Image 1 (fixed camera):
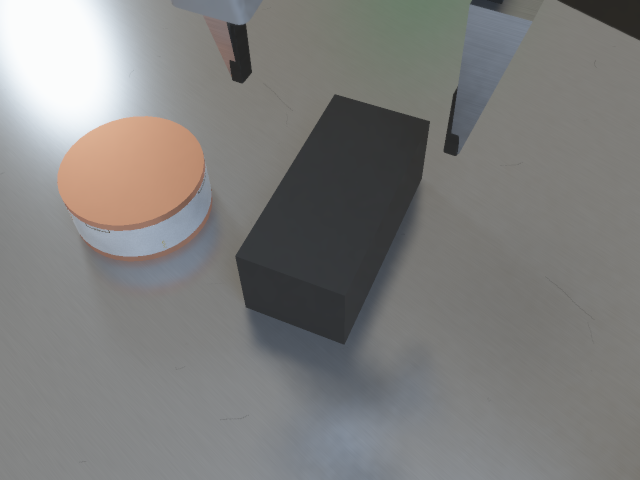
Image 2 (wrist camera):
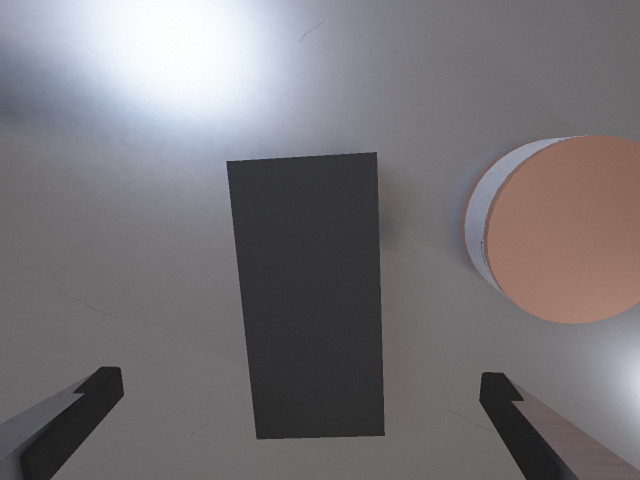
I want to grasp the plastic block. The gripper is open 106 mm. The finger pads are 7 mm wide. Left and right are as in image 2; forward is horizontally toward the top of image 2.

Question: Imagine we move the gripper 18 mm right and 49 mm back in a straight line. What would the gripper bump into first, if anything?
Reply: Nothing
